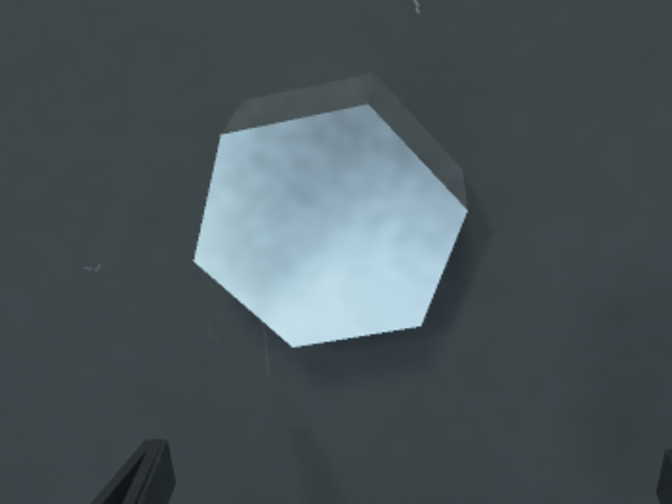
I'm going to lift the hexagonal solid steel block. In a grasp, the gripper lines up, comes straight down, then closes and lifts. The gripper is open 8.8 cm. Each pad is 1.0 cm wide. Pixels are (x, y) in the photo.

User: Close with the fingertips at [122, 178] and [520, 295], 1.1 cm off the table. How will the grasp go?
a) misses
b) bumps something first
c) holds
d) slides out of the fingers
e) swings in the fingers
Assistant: c
